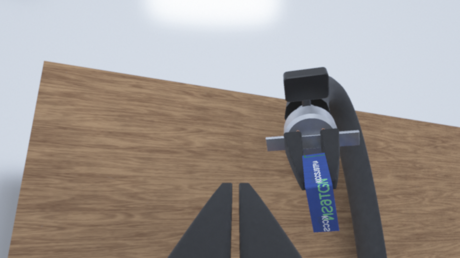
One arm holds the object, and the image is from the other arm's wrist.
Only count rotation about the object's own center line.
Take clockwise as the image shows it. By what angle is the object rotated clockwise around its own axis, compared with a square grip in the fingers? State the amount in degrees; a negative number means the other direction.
-5
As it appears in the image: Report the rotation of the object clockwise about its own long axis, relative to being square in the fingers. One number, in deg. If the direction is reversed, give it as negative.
-5
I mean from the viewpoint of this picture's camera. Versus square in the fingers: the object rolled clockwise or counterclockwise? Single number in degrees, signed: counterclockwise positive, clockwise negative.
5
